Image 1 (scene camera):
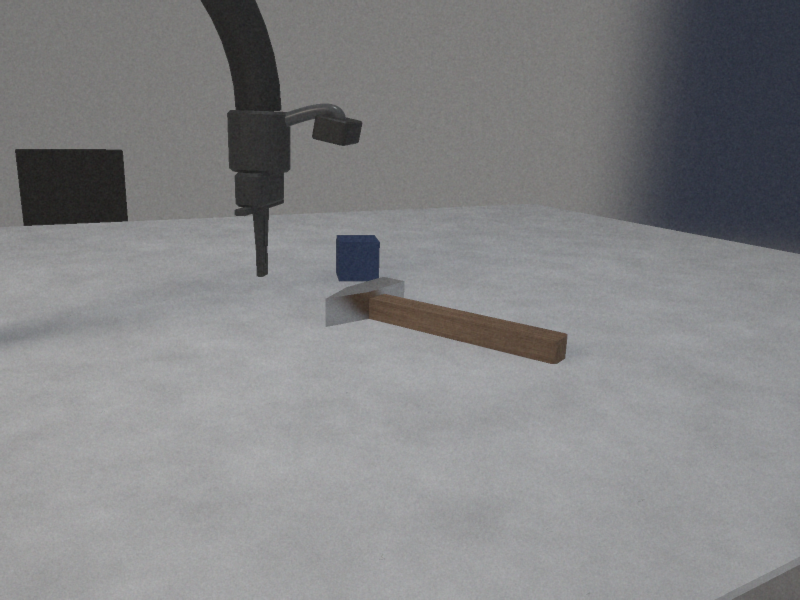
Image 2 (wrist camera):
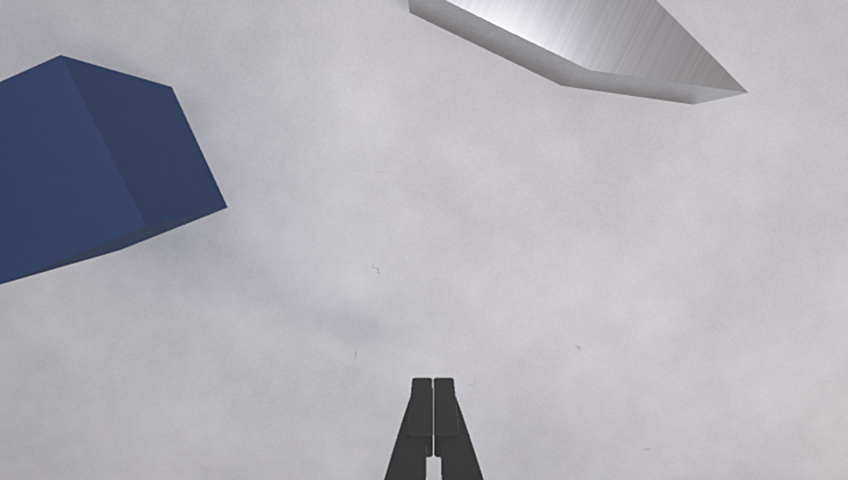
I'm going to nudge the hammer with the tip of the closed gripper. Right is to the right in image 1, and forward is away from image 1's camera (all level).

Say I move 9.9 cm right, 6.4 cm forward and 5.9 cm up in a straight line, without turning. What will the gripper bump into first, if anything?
Nothing
